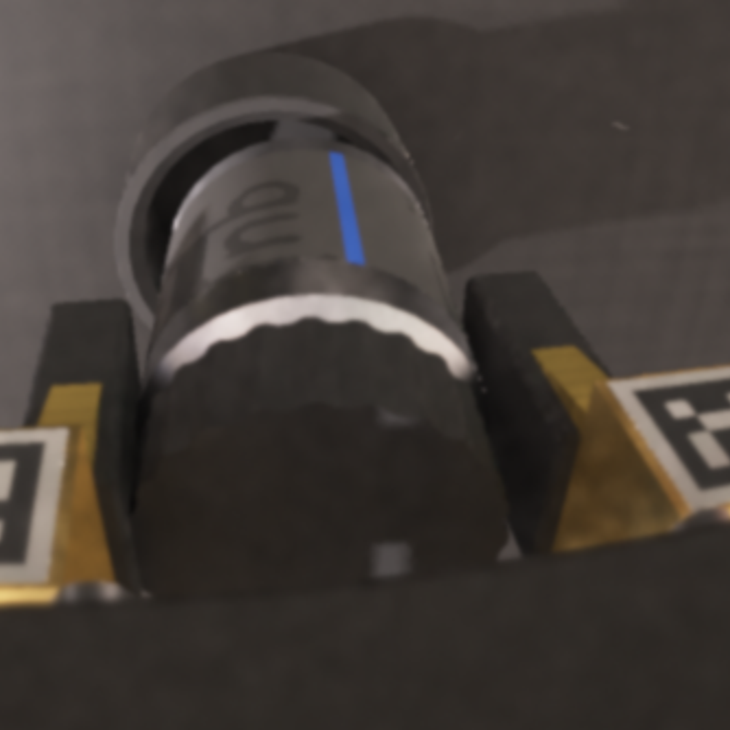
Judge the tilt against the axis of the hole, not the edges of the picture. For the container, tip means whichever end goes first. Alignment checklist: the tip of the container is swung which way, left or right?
right
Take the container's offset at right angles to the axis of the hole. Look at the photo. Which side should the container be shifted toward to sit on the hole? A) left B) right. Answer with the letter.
A
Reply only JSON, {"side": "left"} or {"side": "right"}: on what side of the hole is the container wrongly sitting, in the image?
{"side": "right"}
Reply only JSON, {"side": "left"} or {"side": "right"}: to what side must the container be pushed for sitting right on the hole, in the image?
{"side": "left"}
